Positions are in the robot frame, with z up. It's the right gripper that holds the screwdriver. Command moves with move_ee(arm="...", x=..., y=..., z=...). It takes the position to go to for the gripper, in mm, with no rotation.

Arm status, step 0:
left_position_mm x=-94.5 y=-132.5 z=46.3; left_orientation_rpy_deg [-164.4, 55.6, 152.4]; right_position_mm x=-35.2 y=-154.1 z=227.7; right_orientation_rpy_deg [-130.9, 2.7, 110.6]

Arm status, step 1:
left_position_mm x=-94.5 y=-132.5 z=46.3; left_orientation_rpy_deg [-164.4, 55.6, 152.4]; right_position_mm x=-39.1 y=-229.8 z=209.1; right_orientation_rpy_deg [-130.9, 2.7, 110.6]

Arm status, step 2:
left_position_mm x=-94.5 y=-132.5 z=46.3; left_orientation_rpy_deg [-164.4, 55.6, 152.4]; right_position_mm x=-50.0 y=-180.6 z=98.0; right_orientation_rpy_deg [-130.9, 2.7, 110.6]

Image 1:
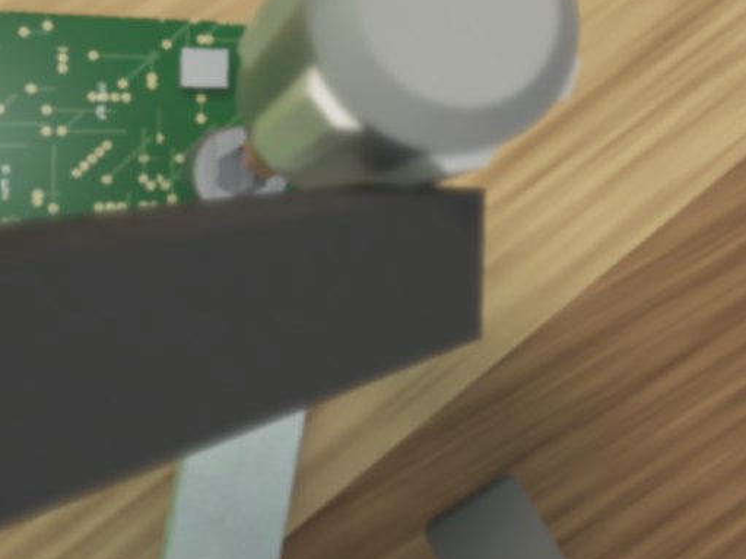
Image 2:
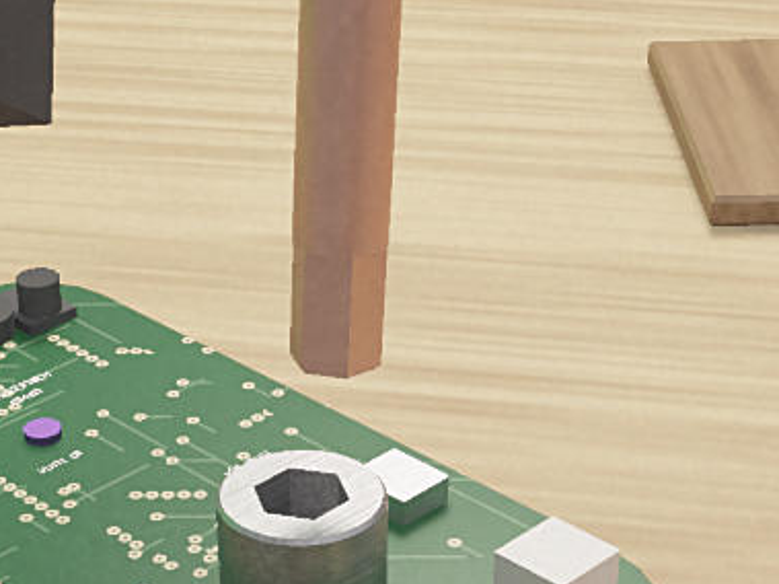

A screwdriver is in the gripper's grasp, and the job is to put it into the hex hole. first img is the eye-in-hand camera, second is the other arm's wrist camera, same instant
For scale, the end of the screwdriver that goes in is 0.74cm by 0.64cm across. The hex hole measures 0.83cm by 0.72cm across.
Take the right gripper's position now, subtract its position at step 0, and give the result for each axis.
x=-14.8 y=-26.5 z=-129.7
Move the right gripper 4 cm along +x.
move_ee(arm="right", x=-10.0, y=-180.6, z=98.0)
